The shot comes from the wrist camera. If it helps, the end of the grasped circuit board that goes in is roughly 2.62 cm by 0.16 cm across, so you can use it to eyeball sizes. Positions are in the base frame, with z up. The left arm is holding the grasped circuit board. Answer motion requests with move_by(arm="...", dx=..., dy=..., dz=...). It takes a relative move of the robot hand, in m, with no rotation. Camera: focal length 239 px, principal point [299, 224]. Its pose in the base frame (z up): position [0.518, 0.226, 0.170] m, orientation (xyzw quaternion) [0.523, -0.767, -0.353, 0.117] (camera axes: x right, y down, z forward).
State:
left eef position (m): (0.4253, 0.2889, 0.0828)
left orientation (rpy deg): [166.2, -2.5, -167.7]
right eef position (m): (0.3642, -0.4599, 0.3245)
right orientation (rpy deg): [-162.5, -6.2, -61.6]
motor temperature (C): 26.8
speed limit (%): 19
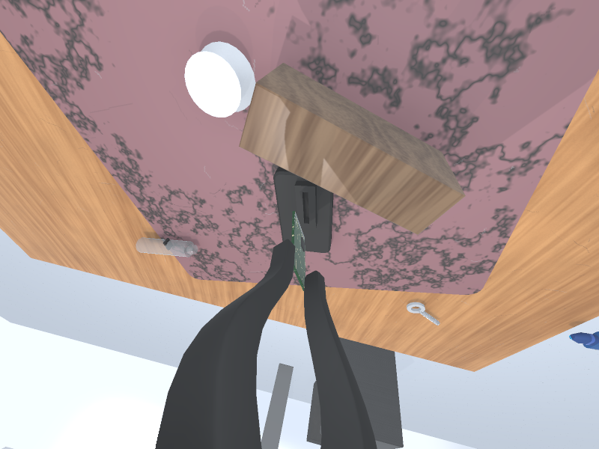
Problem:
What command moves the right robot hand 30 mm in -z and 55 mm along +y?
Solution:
move_by(arm="right", dx=0.0000, dy=0.0550, dz=-0.0300)
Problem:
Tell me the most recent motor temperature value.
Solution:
26.8 C
